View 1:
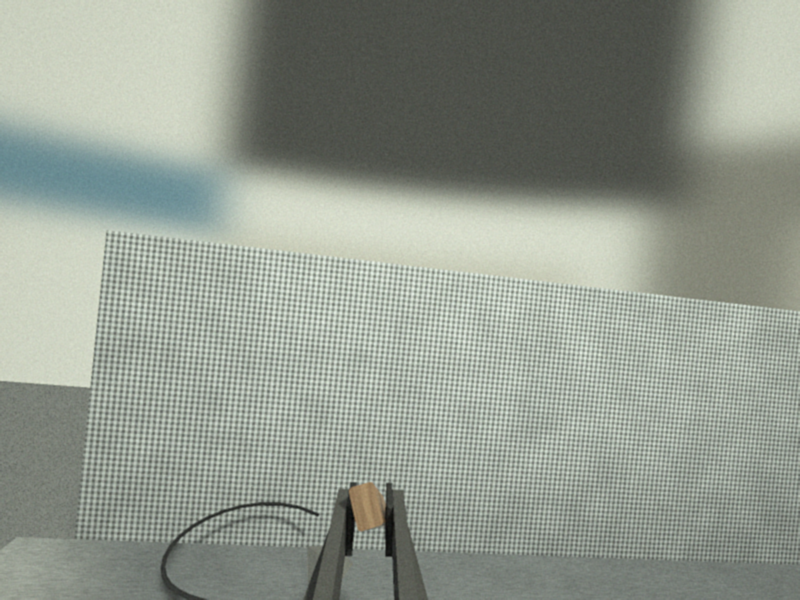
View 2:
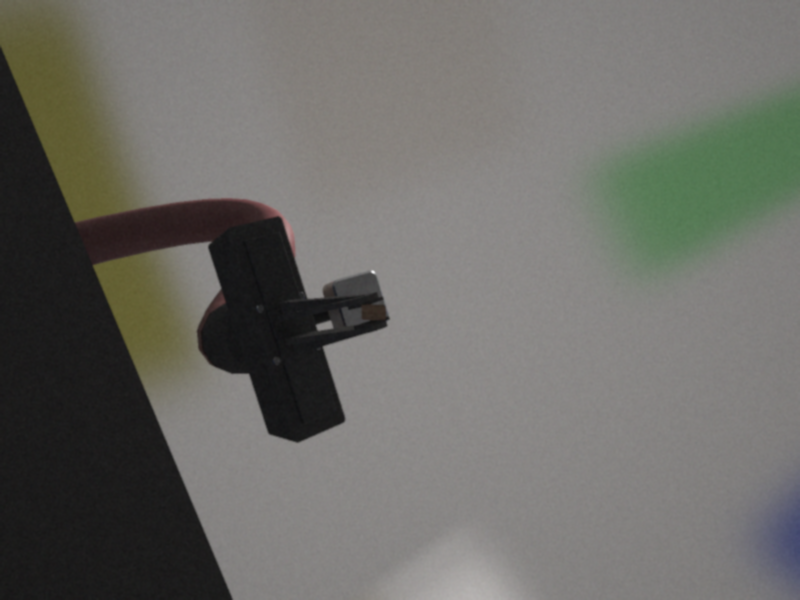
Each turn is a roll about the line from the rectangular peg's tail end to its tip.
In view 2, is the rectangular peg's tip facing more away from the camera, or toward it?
Toward

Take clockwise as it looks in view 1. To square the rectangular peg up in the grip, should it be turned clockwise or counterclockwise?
Clockwise

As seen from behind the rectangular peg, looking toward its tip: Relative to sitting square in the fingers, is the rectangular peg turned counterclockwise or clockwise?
Counterclockwise
